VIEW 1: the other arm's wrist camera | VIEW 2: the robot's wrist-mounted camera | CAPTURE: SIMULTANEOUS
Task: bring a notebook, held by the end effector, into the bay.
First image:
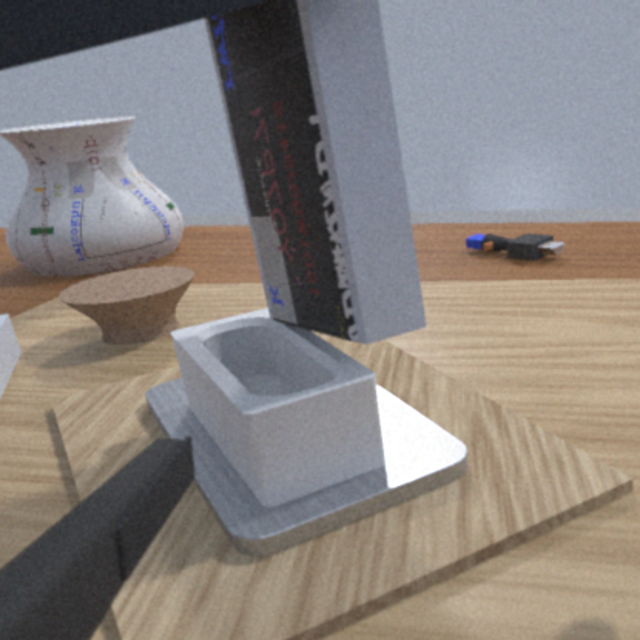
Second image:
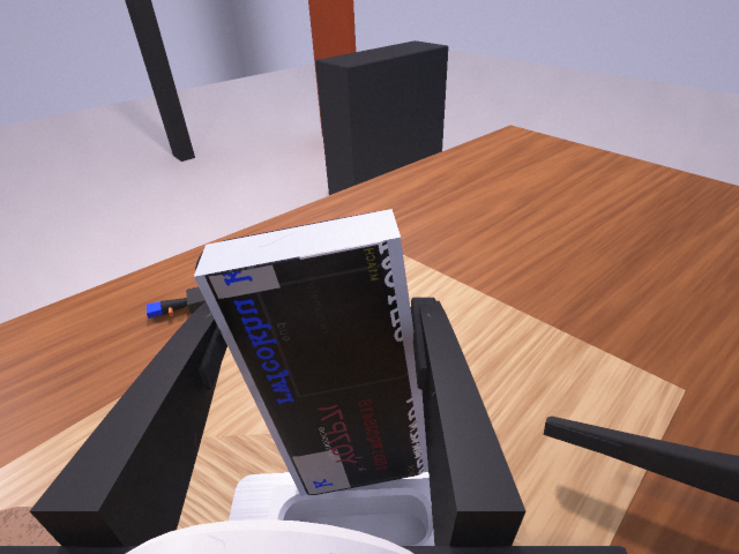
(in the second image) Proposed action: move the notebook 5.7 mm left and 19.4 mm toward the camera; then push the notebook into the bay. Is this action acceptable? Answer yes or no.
No. Swing the notebook's rear end 6.9 degrees right, pivoting on its bottom. Roll it 4.4 degrees clockwise, as seen from its rear end. Then make that move, and push it straight in.
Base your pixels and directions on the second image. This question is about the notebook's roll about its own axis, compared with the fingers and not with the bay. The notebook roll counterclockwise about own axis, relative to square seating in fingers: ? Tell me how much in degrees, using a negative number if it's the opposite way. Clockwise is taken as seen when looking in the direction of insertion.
6.3
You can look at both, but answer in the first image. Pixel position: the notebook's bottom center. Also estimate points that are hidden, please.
(339, 322)
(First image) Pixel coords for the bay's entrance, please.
(262, 351)
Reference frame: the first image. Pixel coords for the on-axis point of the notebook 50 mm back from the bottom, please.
(300, 112)
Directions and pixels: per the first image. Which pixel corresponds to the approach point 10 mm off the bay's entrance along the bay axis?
(254, 312)
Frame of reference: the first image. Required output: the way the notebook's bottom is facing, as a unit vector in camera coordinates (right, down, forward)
[0.14, 0.94, 0.32]
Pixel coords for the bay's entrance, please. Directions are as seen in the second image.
(354, 519)
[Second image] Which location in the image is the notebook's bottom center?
(363, 465)
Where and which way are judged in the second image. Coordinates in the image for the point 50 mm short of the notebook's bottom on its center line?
(340, 387)
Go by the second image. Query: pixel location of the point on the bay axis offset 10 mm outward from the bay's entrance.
(353, 506)
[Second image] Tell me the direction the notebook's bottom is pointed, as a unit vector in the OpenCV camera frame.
[0.15, 0.80, 0.58]
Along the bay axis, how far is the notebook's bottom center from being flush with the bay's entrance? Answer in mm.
3.5 mm
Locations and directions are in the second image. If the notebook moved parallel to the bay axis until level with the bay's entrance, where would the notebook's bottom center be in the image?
(364, 470)
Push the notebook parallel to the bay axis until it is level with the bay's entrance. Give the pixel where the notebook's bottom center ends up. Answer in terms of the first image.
(341, 335)
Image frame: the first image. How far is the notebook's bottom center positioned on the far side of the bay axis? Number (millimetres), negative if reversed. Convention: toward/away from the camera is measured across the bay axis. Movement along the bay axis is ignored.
2.6
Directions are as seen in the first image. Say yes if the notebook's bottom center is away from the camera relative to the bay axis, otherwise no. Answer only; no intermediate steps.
Yes
